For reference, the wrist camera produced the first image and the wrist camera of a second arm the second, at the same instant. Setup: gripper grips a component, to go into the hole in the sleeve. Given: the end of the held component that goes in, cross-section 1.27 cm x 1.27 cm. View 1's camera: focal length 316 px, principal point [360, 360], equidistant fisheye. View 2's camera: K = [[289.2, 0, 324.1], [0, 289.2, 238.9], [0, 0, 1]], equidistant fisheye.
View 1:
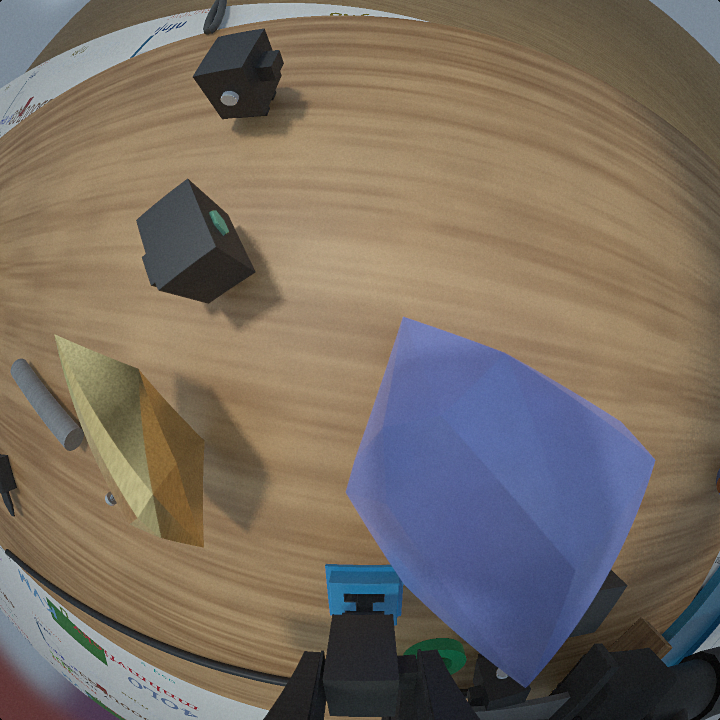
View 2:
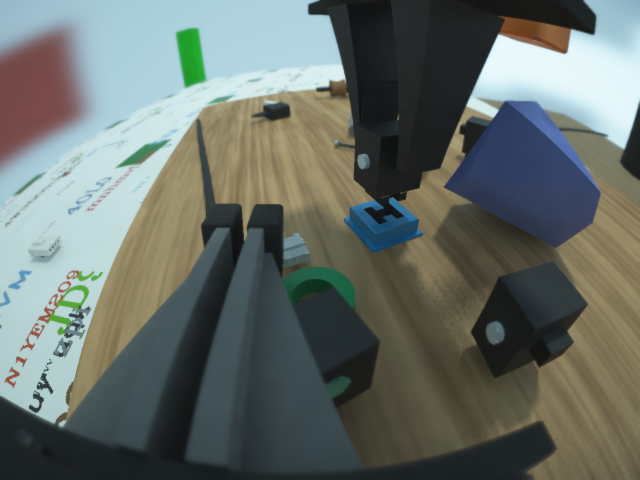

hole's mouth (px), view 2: [383, 212]
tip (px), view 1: [363, 624]
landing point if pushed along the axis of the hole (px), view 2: [383, 212]
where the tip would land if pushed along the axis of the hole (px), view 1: [364, 606]

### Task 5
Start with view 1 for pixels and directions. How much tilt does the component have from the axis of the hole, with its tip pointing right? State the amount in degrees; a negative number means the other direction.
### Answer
-1.2
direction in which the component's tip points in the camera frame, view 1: [0.02, 0.01, 1.00]
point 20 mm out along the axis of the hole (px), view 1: [361, 651]
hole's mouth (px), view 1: [364, 606]
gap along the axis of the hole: 8.5 mm
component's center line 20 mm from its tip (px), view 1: [362, 672]

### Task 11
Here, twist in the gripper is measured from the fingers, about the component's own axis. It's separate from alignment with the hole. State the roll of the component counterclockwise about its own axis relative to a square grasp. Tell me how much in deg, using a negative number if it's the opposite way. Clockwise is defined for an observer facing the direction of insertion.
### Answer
0.0
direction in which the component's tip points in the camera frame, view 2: [0.01, 0.78, 0.63]
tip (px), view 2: [385, 195]
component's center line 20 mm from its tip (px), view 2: [390, 152]
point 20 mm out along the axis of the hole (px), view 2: [386, 171]

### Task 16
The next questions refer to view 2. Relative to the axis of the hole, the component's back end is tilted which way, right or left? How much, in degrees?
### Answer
2.6 degrees right

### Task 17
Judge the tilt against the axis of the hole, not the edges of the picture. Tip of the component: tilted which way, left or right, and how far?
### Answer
2.6° to the left
